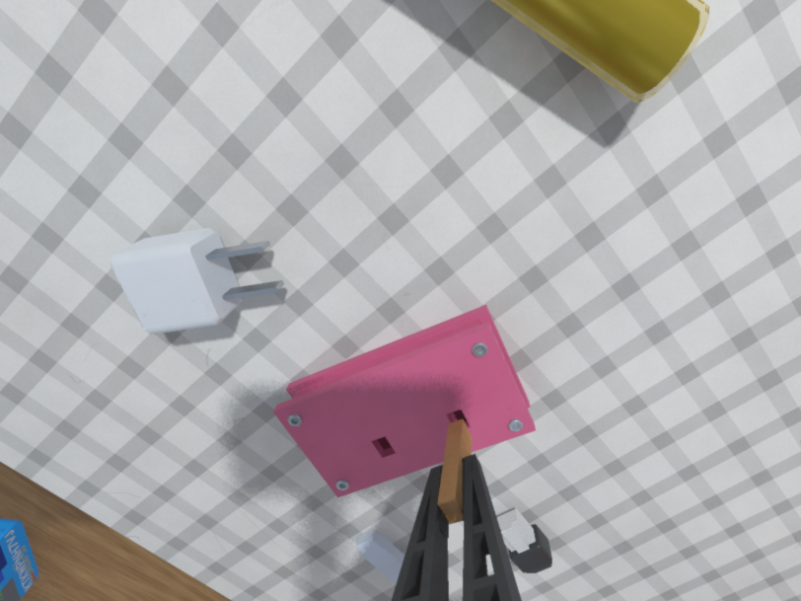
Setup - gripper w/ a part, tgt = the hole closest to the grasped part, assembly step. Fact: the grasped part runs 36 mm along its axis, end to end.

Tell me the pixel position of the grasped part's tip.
[460, 430]
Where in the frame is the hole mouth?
[458, 420]
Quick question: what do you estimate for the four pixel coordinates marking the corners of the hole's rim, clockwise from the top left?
[446, 414], [461, 409], [470, 427], [455, 432]
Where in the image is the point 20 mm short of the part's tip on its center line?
[456, 470]
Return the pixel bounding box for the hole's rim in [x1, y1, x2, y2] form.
[446, 409, 470, 432]
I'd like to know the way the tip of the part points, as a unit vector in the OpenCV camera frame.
[0.07, -0.42, 0.90]
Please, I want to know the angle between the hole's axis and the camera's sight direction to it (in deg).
37
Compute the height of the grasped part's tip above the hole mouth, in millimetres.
5
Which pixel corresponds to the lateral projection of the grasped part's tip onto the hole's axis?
[458, 431]
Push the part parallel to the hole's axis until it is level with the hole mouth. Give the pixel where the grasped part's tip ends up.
[460, 419]
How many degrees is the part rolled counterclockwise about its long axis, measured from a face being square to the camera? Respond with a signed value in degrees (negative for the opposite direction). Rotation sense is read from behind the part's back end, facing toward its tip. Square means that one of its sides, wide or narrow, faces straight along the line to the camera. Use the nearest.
28
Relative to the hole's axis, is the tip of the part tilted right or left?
Right
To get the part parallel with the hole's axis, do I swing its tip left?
Yes
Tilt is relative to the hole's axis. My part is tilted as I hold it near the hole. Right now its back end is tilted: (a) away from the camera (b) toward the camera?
b
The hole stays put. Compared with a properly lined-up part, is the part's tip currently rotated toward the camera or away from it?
The tip is rotated 3° away from the camera.
